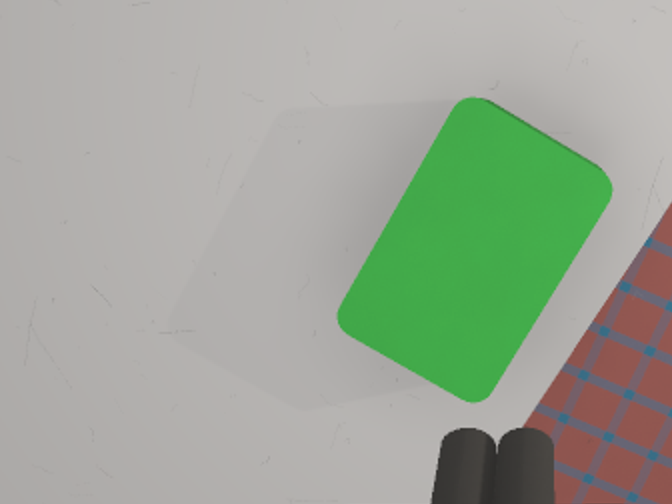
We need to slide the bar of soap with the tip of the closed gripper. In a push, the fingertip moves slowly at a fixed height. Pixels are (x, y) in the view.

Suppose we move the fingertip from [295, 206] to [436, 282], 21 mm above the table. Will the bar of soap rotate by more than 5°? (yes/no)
yes
